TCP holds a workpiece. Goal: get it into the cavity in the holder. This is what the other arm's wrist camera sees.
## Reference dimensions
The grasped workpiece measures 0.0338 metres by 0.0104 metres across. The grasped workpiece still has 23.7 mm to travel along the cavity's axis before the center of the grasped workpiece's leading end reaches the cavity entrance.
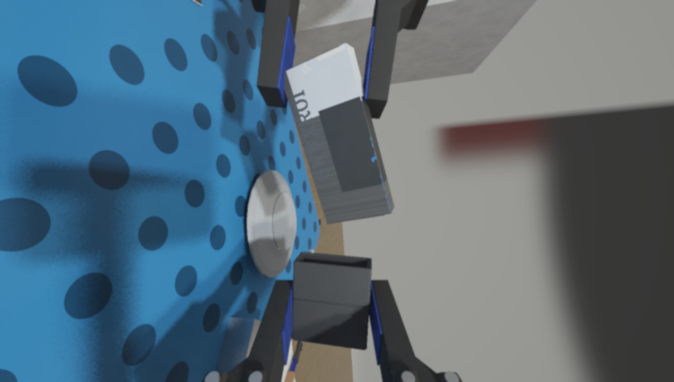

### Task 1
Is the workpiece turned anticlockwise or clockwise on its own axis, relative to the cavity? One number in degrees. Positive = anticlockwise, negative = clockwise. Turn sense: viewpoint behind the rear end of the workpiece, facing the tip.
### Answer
-14

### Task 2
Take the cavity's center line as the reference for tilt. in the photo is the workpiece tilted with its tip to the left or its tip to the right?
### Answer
right

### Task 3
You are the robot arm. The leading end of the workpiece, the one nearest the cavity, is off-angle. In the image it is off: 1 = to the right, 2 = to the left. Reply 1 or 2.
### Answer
1

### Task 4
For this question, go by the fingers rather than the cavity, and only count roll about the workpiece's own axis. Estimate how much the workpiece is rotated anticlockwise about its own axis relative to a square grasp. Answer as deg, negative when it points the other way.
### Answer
-20

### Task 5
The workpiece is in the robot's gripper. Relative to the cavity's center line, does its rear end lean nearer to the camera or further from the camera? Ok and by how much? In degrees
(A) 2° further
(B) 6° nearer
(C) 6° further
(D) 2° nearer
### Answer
B

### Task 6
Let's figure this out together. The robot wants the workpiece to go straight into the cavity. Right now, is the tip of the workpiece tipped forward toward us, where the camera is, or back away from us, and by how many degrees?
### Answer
Back away from us, 6 degrees.

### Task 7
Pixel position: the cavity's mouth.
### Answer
[333, 259]

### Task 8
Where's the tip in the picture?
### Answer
[360, 216]

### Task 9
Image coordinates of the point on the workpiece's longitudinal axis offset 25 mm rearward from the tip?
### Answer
[346, 169]

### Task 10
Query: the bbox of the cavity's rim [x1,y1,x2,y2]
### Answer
[298, 253, 367, 266]

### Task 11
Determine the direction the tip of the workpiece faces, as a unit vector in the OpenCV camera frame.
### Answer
[0.29, 0.94, 0.20]

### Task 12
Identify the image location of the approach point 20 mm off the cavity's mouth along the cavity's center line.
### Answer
[335, 222]

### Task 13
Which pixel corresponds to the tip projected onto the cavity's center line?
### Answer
[335, 214]

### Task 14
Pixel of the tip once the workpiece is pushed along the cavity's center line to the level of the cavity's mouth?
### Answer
[357, 260]
